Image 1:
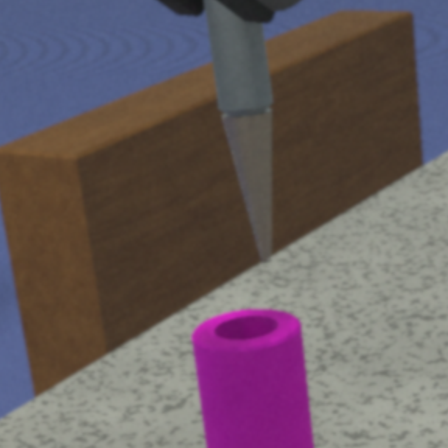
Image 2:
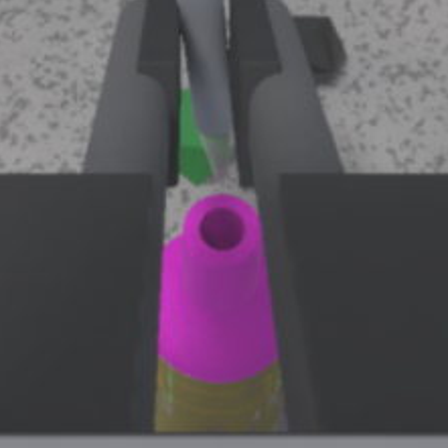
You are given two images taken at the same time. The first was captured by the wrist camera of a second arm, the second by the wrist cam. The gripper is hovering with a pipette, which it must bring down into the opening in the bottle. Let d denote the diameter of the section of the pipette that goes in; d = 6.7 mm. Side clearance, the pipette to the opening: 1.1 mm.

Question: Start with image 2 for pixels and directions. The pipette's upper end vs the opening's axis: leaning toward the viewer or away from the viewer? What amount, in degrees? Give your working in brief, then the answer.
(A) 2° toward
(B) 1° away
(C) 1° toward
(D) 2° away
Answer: Tip at (222, 184)
50 mm back along its center line: (202, 15)
If it were straight, that would be at (229, 26)
The difference has a component of 10.7 px away from the viewer
At about 5.19 px/mm, that's 10.7 / 5.19 = 2.1 mm
Its upper end leans asin(2.1 / 50) = 2° that way, so its tip points toward the viewer
Answer: D

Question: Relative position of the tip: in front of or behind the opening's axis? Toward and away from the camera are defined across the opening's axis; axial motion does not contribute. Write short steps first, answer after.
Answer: Image 2: tip at (222, 184), opening at (222, 228)
Image 1: tip at (266, 261), opening at (246, 327)
Let g be the gap along the axis, d the offset away from image 2's camera, and s the offset to the right in image 2
s ≈ -0.3 mm
In image 2 it looks 8.1 mm out along the axis: 0.45 g + 0.9 d = 8.1
In image 1 it looks 8.7 mm out along the axis: 0.93 g + 0.22 d - 0.28 s = 8.7
Solving: g = 8.1 mm, d = 5.0 mm
Answer: Behind

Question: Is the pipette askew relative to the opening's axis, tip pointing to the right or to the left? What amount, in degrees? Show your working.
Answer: Tip at (222, 184)
50 mm back along its center line: (202, 15)
If it were straight, that would be at (229, 26)
The difference has a component of 27.3 px to the left
At about 6.39 px/mm, that's 27.3 / 6.39 = 4.3 mm
Its upper end leans asin(4.3 / 50) = 5° that way, so its tip points to the right
Answer: Right, 5°
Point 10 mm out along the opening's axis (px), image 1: (238, 258)
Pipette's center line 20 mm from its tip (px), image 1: (247, 116)
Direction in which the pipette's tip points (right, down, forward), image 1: [0.11, 0.95, 0.31]
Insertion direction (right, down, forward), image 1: [0.09, 0.92, 0.39]
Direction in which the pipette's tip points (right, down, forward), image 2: [0.08, 0.68, 0.72]
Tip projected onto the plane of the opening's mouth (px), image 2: (221, 204)
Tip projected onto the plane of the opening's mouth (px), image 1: (272, 315)
